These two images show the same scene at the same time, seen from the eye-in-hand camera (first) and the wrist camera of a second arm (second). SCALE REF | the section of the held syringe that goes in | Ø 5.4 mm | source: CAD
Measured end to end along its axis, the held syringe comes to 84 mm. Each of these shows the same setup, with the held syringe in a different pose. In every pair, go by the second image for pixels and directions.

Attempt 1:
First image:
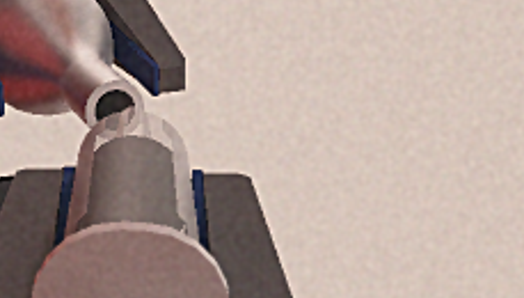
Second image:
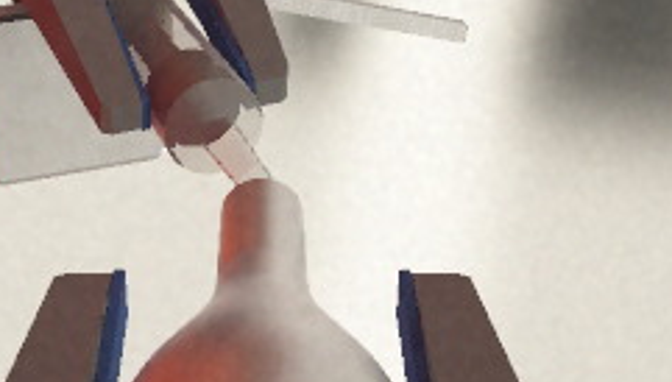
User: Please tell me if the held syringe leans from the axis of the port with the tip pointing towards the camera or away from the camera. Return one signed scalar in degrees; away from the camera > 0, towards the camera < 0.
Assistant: 0
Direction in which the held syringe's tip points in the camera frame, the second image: [0.33, 0.39, -0.86]
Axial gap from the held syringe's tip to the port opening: 12 mm

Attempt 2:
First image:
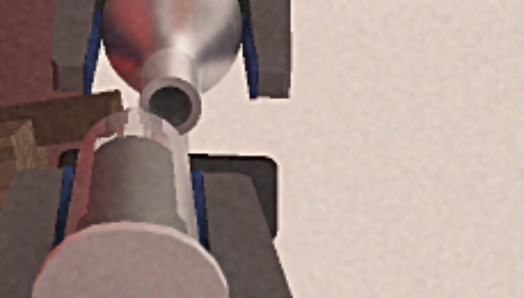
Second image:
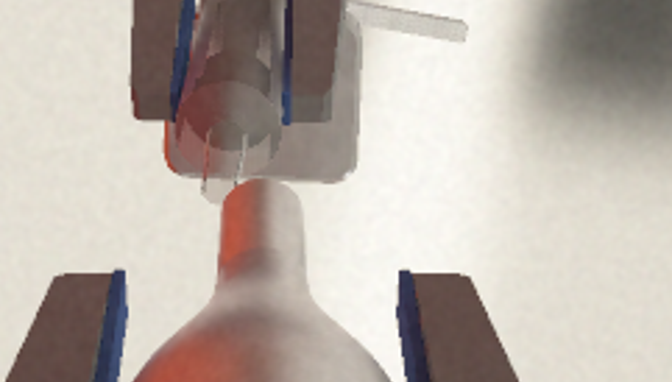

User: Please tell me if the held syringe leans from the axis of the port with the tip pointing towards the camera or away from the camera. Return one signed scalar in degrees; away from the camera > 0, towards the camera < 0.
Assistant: -1
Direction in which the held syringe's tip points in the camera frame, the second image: [-0.03, 0.38, -0.92]
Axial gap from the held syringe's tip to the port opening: 6 mm

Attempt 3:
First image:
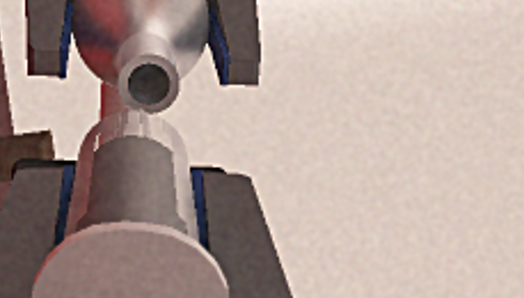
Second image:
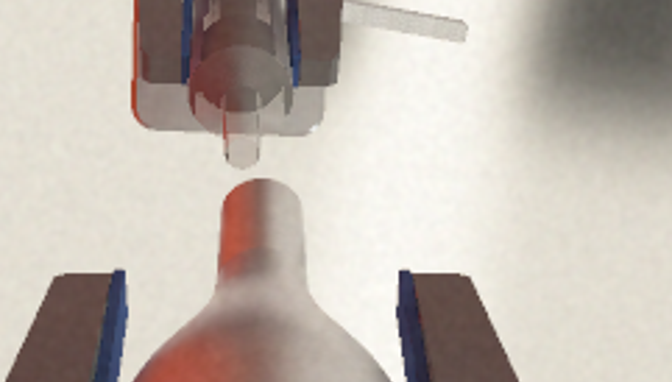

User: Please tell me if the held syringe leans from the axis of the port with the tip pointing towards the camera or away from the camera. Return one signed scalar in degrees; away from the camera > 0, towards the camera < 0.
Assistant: 1
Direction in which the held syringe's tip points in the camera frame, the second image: [0.03, 0.43, -0.90]
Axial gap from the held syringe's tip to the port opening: 11 mm

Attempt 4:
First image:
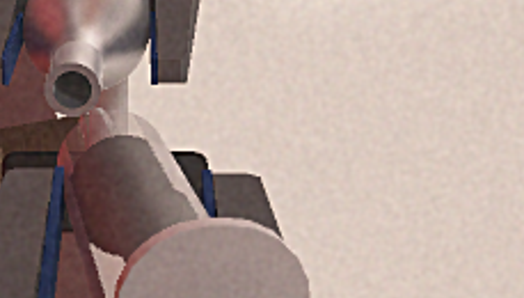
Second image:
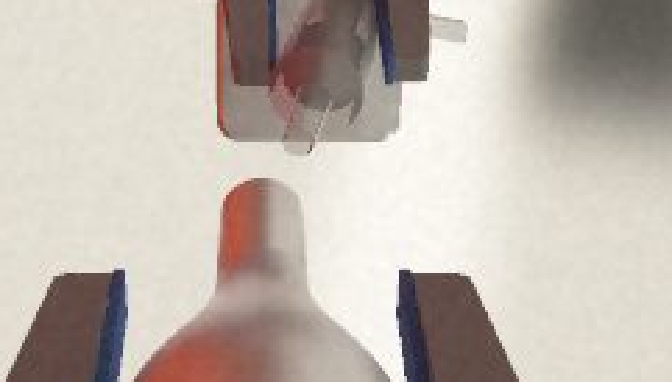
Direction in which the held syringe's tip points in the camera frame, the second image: [-0.18, 0.40, -0.90]
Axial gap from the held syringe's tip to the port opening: 26 mm
